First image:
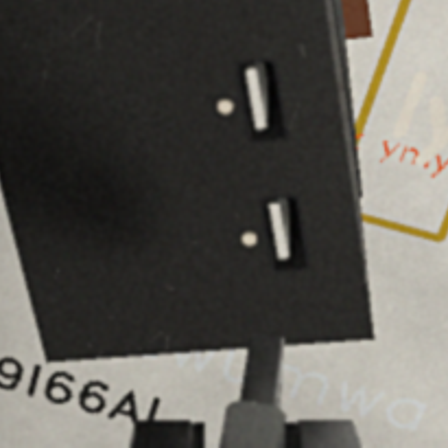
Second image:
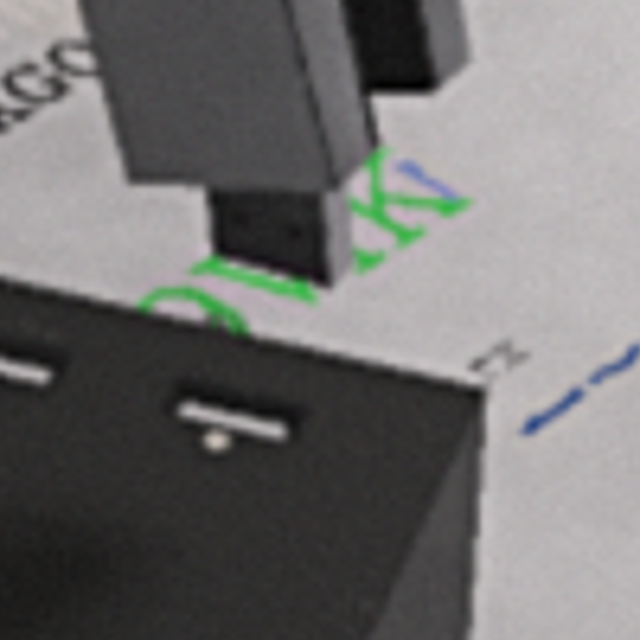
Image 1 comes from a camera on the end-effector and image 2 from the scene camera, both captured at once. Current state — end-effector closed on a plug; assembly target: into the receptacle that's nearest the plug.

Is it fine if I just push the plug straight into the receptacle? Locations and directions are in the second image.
Not yet. Swing the plug's tail end 5 degrees right and 3 degrees to the far side, pivoting on its tip. Roll it 10 degrees counterclockwise, as seen from its tail end. Shift the plug 3.7 mm left and 4.4 mm to the far side. Then slide it straight in.

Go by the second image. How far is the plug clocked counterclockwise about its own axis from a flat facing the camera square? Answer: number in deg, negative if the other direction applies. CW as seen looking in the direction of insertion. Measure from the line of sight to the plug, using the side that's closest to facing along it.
-31
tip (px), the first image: [266, 372]
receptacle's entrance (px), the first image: [284, 234]
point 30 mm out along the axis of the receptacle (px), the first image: [284, 406]
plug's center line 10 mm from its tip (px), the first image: [257, 434]
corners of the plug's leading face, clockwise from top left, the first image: [250, 331], [284, 335], [281, 413], [247, 408]
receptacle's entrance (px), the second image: [235, 408]
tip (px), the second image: [282, 260]
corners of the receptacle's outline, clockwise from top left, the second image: [178, 376], [310, 407], [293, 440], [160, 409]
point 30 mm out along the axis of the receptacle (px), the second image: [244, 136]
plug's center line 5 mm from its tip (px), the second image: [278, 215]
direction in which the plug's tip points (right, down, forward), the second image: [0.09, 0.80, 0.59]
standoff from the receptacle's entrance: 20.1 mm
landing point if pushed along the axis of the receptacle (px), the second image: [276, 441]
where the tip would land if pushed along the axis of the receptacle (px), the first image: [268, 262]

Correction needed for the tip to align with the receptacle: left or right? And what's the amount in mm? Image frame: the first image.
right, 2.4 mm

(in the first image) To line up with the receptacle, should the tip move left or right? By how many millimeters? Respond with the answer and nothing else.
right, 2.4 mm
